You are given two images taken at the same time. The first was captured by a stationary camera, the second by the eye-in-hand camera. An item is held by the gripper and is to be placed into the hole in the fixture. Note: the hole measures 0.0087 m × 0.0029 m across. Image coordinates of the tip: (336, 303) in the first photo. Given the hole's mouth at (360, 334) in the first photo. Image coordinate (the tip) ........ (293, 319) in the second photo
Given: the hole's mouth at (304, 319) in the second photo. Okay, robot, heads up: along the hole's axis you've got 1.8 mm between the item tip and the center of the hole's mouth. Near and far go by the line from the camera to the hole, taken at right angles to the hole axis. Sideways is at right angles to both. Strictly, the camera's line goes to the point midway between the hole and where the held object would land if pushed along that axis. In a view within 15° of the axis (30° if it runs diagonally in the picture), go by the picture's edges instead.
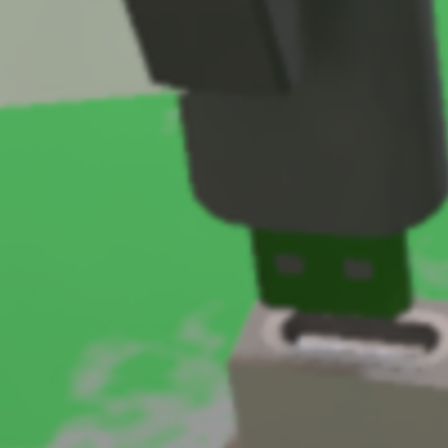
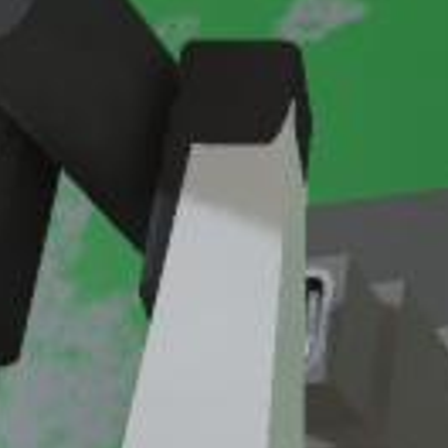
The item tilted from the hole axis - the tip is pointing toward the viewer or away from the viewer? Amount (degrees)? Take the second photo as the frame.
Toward, 1.3°
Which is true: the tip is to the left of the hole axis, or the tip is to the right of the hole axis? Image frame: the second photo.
Left
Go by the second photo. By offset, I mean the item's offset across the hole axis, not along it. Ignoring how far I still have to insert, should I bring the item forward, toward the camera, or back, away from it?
I should bring it back.
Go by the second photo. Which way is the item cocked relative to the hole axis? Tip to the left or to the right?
Right
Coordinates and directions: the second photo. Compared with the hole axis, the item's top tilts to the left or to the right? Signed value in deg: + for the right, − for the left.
-1.6
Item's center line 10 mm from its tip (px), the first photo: (316, 145)
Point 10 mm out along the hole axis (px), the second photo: (257, 257)
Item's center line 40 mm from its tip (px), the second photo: (38, 15)
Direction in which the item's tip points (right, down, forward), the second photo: [0.31, 0.57, 0.76]
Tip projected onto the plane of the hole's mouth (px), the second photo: (301, 330)
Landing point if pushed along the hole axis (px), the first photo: (340, 331)
